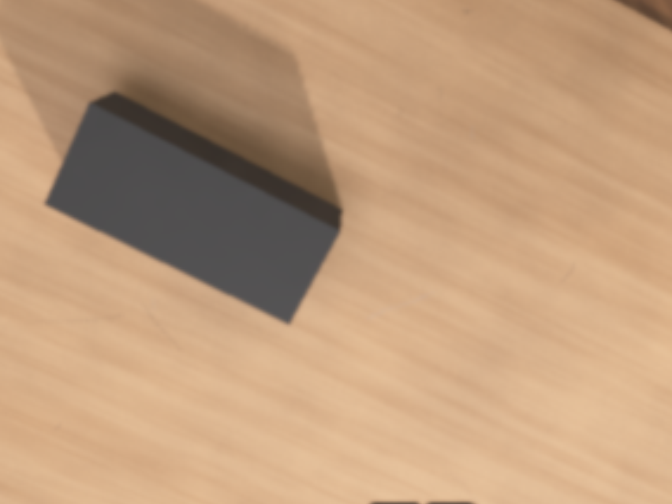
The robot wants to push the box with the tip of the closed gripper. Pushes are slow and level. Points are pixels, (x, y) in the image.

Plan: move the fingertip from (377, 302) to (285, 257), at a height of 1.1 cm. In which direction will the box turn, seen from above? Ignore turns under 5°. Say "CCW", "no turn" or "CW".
no turn
